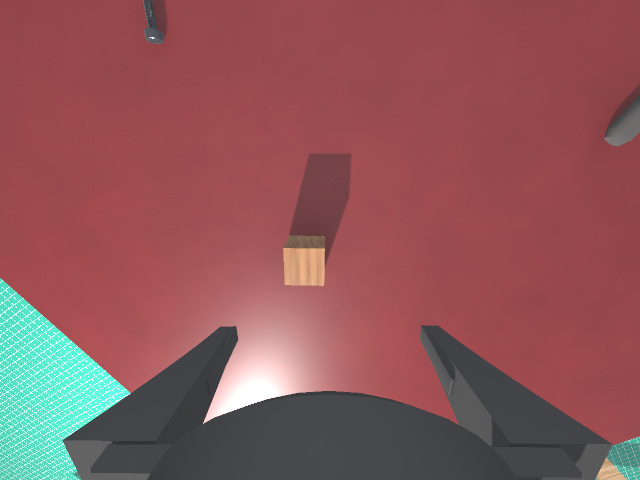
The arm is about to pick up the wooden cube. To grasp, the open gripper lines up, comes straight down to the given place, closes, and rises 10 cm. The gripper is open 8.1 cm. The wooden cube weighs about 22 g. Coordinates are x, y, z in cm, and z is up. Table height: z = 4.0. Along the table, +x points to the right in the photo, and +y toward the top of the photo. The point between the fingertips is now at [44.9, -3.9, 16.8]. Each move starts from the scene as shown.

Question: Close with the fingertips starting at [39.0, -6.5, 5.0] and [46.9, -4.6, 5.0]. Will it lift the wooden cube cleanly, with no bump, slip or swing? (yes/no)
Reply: yes

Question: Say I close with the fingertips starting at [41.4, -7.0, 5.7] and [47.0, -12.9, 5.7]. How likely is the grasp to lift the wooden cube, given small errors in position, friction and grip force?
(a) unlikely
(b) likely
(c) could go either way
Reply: a

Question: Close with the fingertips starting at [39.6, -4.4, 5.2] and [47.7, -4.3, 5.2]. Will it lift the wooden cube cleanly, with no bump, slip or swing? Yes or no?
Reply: Yes

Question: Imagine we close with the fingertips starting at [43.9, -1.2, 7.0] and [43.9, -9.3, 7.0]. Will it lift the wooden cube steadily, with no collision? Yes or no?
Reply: Yes

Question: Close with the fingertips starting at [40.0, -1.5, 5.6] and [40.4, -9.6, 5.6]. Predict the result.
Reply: The fingers miss it, and close on air.

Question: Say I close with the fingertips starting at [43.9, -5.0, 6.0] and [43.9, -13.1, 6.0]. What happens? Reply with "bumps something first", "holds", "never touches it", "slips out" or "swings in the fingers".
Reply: bumps something first

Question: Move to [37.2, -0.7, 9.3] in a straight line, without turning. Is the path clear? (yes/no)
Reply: yes

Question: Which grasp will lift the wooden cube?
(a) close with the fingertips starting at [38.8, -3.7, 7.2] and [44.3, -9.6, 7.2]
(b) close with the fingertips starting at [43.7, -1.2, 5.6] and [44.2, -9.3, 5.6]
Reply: (b)

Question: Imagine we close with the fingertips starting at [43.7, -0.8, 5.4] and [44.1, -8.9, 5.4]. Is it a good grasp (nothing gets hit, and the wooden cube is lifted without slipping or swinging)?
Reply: Yes.

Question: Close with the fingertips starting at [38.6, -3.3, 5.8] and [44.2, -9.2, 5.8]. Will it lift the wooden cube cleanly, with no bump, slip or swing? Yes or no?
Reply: No
